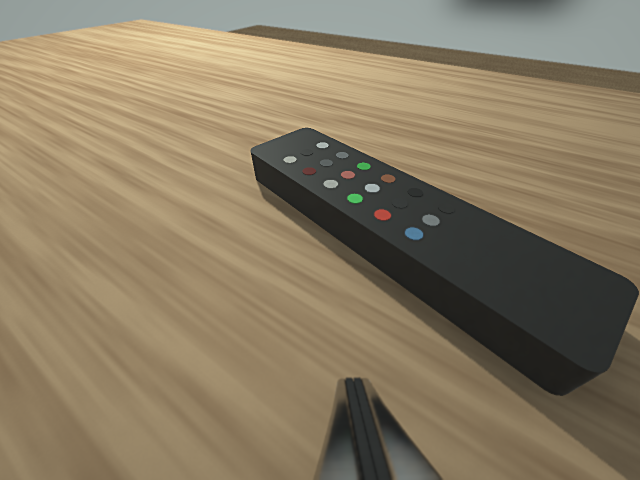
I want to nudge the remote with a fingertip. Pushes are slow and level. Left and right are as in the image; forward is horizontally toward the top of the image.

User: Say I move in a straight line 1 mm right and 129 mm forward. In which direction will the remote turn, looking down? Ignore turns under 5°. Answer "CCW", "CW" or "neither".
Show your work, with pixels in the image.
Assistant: The push goes from [352, 384] to [338, 163].
In the image, it goes mostly up.
The center of mass is at [389, 215]. Projected to the push's height, it's at [388, 220].
The push's line passes left of the center of mass.
Pushing up, left of the center of mass, turns it clockwise.
Answer: CW
